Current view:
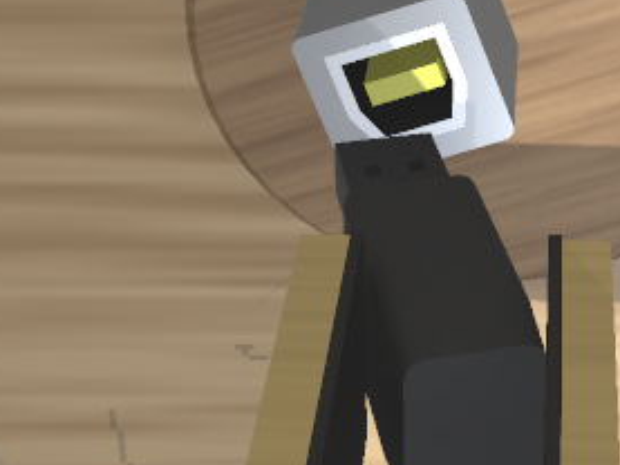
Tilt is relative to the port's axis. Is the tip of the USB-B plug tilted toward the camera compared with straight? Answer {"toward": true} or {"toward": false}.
{"toward": false}
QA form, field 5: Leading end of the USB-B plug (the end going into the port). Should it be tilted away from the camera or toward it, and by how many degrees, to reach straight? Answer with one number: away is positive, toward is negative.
-7°
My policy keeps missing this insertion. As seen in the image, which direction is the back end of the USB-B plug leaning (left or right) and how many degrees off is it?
Right, 15 degrees
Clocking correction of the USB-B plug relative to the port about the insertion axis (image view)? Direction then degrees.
CCW 20 deg
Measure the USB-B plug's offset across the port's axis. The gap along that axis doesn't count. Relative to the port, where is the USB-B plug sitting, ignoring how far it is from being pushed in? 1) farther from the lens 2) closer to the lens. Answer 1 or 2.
1
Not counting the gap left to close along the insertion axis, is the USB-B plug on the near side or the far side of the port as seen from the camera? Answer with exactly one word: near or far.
far
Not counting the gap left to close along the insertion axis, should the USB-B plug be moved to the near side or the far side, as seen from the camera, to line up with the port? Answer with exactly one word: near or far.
near
